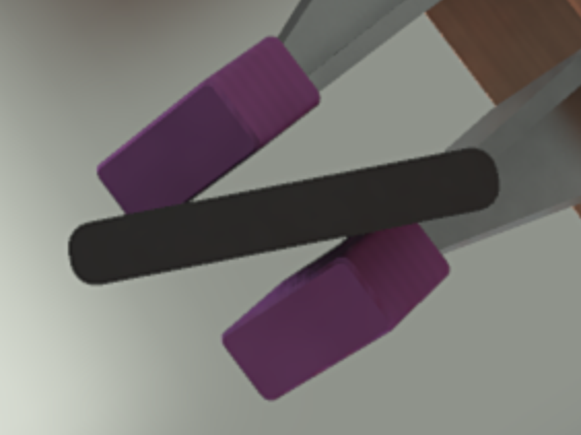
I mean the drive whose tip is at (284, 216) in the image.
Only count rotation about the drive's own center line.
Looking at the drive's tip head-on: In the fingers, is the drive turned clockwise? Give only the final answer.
Yes
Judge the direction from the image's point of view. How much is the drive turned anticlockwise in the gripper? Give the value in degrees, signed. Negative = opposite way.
-25.8
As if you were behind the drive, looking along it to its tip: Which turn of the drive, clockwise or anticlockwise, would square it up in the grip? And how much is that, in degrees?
Clockwise, 25.8°
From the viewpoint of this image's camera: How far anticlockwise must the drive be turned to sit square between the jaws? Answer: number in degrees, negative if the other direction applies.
25.8
